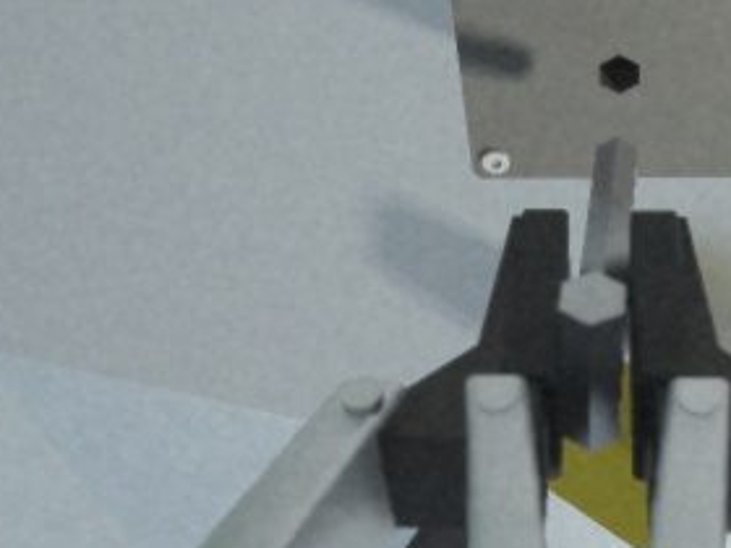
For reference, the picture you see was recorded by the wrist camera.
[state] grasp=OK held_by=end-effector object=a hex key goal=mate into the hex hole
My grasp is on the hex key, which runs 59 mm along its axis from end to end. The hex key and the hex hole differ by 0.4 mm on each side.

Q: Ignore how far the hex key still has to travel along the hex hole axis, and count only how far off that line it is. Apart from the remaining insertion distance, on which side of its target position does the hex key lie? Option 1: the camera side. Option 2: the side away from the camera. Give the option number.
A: 2

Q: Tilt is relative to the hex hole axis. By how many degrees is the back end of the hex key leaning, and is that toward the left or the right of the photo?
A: 4°, toward the left.

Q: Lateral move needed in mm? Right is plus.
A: 0.8 mm

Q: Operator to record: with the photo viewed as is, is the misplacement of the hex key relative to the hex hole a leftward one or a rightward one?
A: Leftward
